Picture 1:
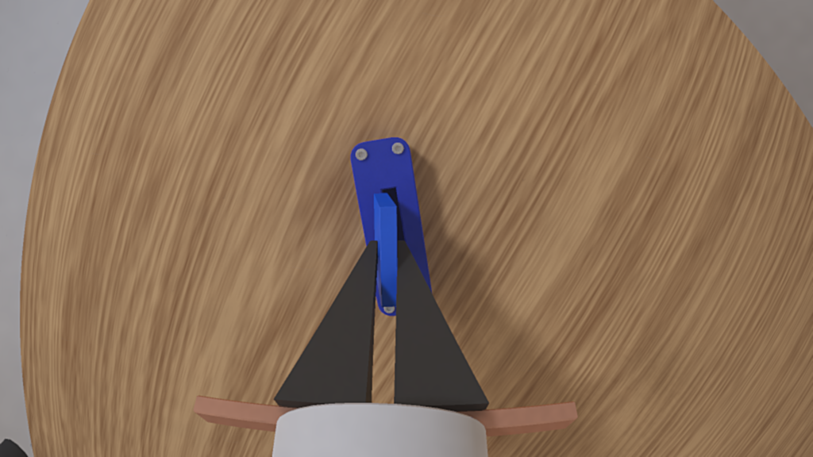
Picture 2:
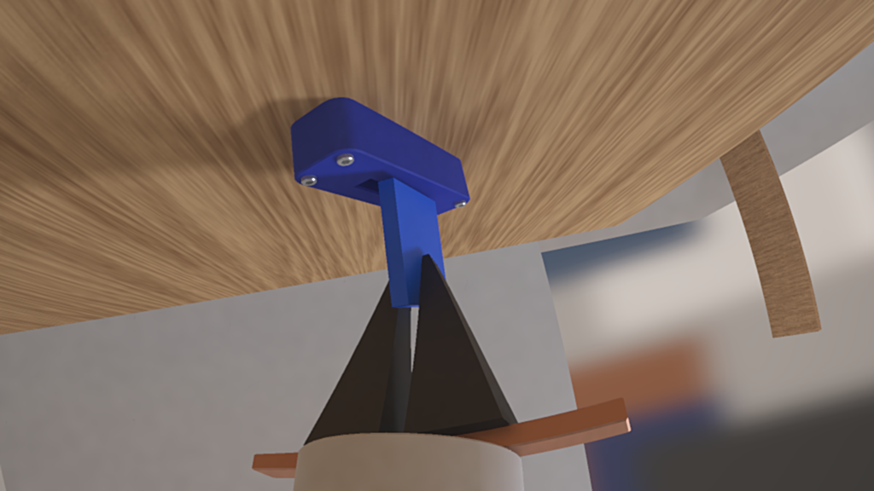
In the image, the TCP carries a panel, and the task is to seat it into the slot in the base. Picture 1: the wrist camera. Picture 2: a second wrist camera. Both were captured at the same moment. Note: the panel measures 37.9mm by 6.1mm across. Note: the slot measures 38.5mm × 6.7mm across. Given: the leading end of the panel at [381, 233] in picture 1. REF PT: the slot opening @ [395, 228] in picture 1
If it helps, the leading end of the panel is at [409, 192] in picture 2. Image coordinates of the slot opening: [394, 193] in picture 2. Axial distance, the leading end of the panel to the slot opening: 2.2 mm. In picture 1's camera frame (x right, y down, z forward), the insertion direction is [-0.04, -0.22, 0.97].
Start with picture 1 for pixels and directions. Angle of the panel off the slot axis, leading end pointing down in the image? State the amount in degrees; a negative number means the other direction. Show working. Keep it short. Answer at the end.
Leading end at [381, 233]
30 mm back along its center line: [385, 249]
If it were straight, that would be at [379, 251]
The difference has a component of 1.7 px up in the image
At about 2.44 px/mm, that's 1.7 / 2.44 = 0.7 mm
Its back end leans asin(0.7 / 30) = 1° that way, so its leading end points down in the image
Answer: 1
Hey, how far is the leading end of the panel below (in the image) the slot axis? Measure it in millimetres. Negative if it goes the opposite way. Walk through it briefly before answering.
Leading end at [381, 233], slot at [395, 228]
Gap along the axis ≈ 2.2 mm
Pushed straight in, it lands at [381, 232]
Its miss has a component of 3.6 px down in the image
Scale that way ≈ 2.06 px/mm
Offset = 3.6 / 2.06 = 1.7 mm
Answer: 1.7
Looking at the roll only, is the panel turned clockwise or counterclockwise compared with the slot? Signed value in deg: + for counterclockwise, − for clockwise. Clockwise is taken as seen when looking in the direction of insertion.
-9
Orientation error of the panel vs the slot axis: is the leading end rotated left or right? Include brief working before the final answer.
Leading end at [381, 233]
30 mm back along its center line: [385, 249]
If it were straight, that would be at [379, 251]
The difference has a component of 6.7 px right
At about 2.53 px/mm, that's 6.7 / 2.53 = 2.6 mm
Its back end leans asin(2.6 / 30) = 5° that way, so its leading end points left
Answer: left
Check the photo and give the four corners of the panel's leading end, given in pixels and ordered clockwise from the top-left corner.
[373, 193], [387, 193], [388, 271], [375, 272]
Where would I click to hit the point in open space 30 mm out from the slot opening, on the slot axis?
[396, 245]
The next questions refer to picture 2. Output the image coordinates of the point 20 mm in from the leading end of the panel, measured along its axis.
[415, 242]
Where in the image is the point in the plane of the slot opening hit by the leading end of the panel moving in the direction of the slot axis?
[408, 186]
